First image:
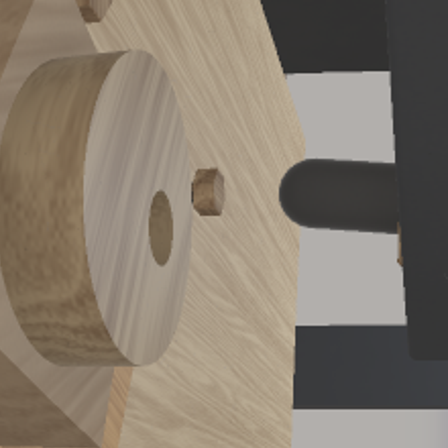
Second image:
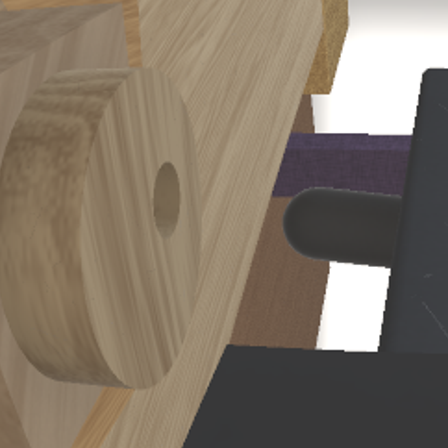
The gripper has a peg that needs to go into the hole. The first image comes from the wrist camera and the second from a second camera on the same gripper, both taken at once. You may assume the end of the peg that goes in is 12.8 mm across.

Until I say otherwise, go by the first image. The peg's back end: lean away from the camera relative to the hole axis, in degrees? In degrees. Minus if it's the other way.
-3
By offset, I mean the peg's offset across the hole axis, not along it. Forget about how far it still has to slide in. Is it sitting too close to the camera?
Yes
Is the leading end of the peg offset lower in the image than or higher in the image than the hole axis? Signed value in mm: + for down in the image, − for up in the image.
-6
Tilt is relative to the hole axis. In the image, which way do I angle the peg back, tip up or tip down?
Tip down
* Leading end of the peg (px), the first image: (280, 191)
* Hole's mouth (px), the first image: (161, 228)
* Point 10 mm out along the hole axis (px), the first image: (209, 226)
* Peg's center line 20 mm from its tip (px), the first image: (388, 198)
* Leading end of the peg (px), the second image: (283, 219)
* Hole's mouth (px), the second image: (167, 200)
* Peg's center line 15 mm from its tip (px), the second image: (367, 229)
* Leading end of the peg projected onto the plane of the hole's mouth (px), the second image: (150, 215)
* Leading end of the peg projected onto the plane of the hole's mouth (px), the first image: (149, 196)
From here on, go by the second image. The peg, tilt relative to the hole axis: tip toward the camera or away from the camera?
Toward
